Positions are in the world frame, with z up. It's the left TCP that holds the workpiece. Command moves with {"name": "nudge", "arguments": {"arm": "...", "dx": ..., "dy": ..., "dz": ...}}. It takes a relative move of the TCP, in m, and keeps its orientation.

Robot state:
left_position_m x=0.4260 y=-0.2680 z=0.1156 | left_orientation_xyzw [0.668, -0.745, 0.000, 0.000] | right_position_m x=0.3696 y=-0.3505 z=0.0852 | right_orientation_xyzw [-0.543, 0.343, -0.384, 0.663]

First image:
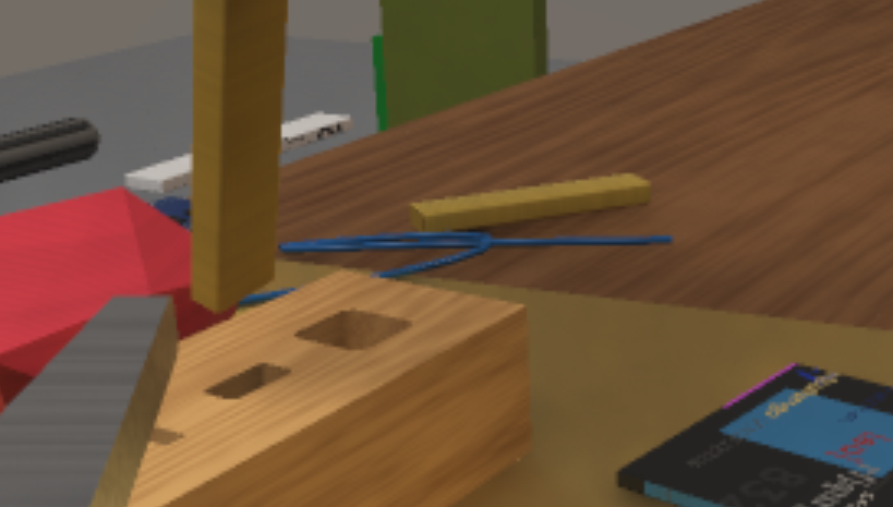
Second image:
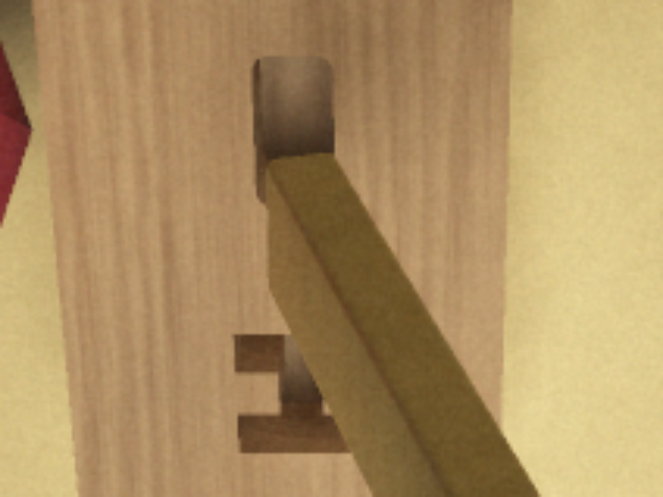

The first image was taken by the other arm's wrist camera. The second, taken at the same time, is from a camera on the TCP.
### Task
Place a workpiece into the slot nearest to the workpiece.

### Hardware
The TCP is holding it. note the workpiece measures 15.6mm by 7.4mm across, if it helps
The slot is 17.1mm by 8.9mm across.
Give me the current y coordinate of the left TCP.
-0.2680 m
